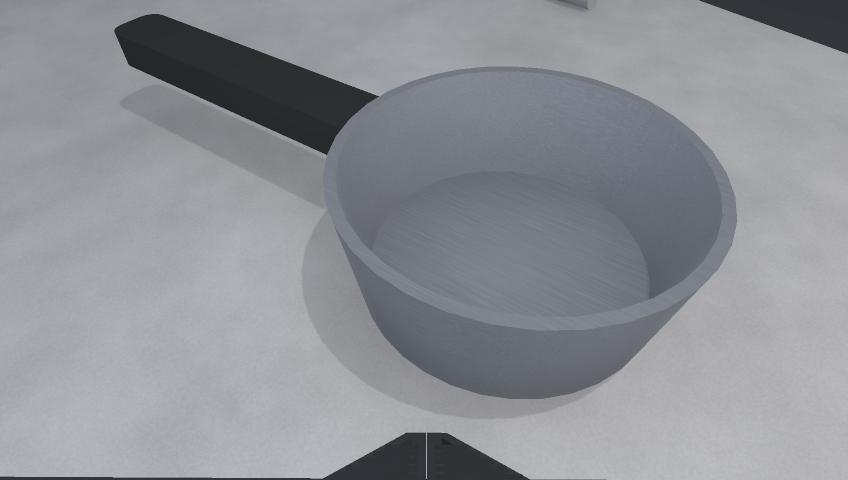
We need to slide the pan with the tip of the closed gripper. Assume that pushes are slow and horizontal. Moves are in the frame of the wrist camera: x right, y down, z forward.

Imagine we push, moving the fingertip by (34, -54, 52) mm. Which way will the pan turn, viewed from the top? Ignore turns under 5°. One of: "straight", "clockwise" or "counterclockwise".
counterclockwise
